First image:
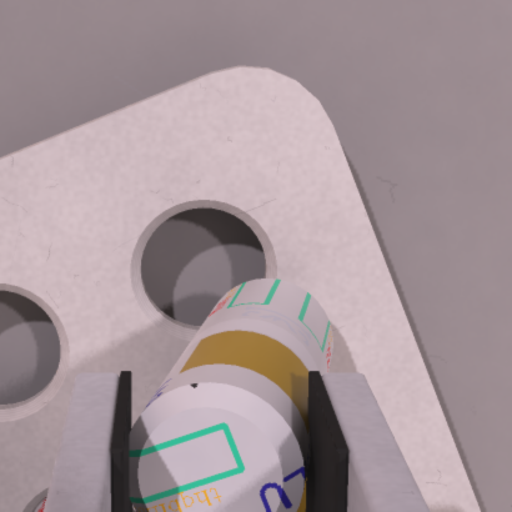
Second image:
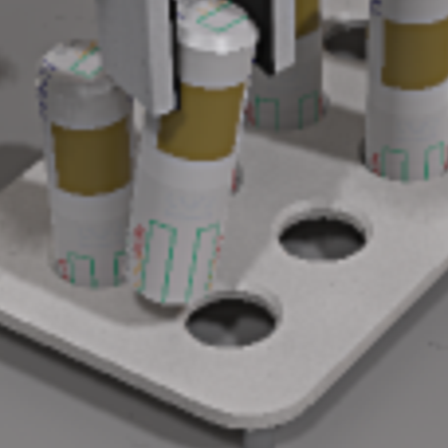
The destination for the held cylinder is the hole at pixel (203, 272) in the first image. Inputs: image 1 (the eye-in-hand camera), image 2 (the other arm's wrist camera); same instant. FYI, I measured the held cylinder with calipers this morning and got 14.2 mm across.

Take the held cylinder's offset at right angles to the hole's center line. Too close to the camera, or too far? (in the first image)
Too far.

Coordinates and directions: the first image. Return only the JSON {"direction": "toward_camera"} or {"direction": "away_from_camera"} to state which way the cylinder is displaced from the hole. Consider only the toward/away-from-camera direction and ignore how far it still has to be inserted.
{"direction": "away_from_camera"}

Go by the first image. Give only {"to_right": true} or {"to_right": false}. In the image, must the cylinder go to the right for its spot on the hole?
{"to_right": false}

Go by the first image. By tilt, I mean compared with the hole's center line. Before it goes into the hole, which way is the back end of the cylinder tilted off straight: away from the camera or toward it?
The back end is tilted 5° toward the camera.

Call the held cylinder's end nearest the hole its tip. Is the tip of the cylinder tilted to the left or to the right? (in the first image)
The tip is tilted to the right.
